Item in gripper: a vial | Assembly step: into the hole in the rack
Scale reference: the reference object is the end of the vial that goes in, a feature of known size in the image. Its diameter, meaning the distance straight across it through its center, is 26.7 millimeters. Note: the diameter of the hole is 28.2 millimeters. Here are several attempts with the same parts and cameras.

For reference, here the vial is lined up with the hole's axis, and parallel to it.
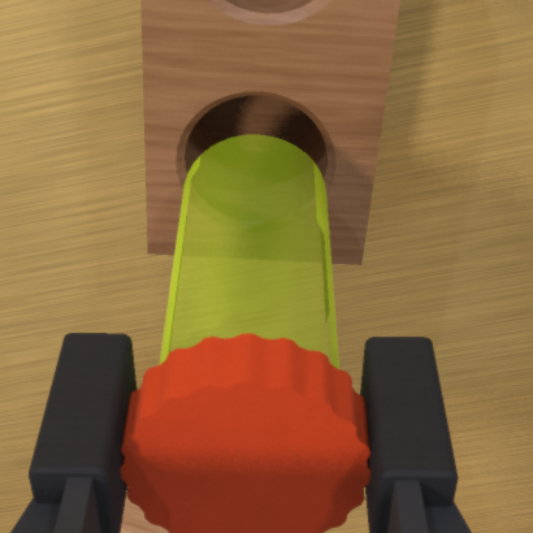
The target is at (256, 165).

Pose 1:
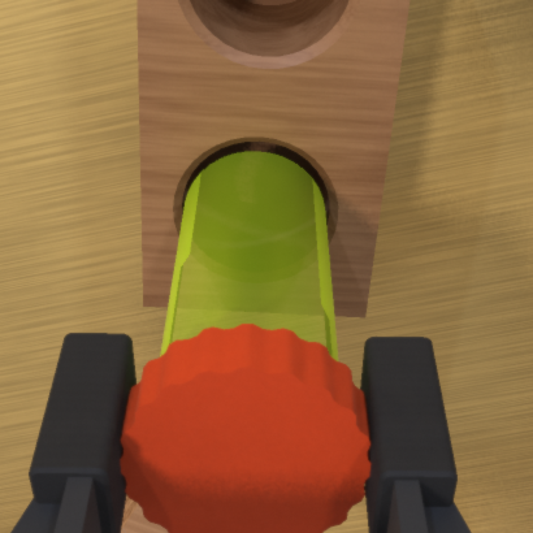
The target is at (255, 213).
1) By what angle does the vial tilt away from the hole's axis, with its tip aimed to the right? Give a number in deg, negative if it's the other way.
0

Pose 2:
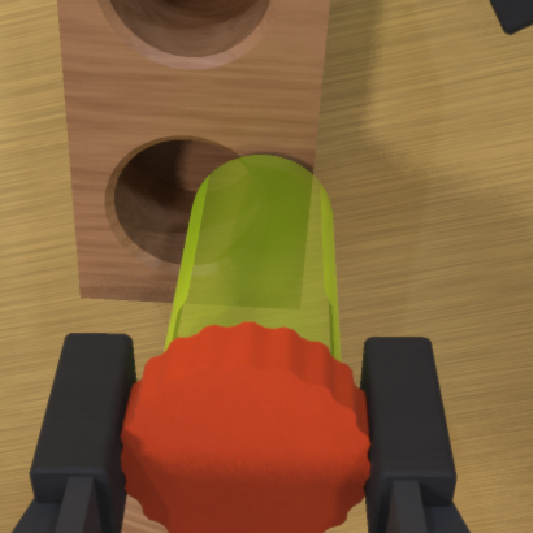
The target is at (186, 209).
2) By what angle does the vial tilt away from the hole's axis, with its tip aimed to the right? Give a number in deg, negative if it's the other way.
1

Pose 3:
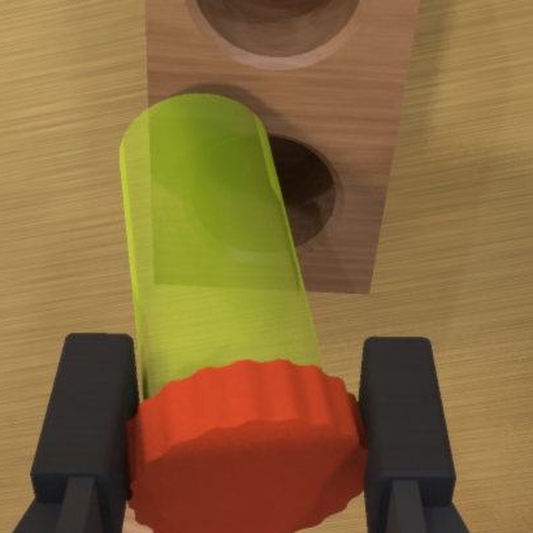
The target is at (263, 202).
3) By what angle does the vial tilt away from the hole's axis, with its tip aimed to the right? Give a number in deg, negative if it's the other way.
-10

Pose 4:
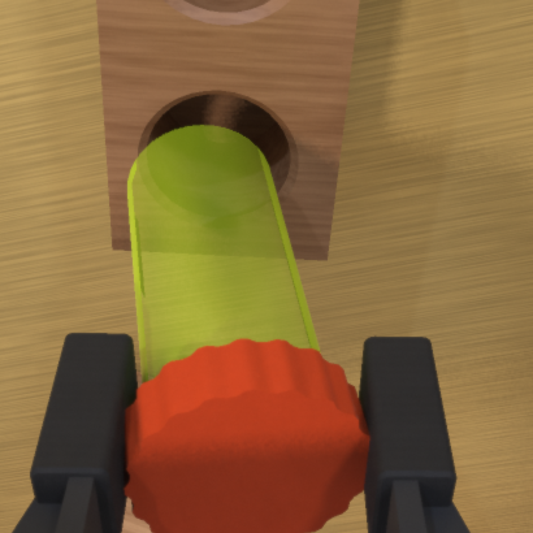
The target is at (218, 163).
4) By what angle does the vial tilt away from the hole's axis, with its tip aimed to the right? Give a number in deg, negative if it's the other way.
-9

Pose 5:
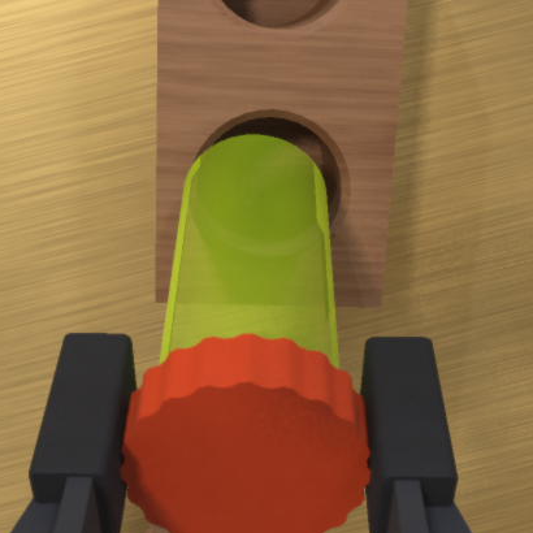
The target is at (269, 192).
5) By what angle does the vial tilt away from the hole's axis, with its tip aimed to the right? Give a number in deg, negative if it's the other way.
4

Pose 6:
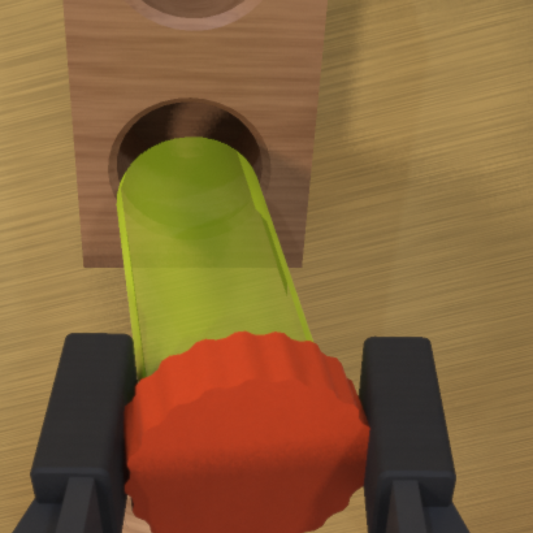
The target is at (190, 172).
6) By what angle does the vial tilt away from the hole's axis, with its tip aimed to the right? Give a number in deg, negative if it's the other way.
-6

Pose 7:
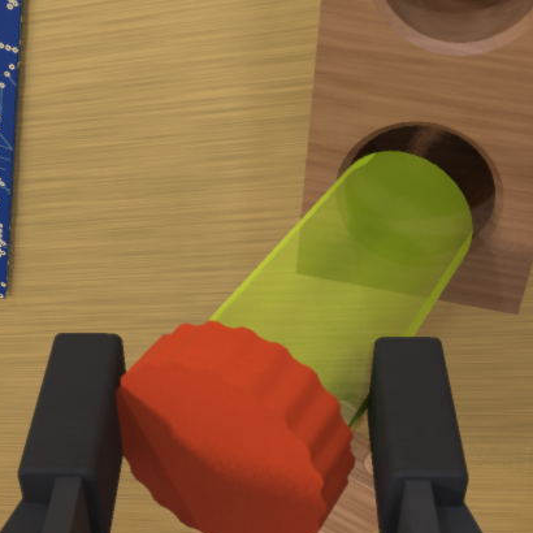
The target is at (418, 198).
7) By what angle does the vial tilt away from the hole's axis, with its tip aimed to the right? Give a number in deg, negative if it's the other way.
15
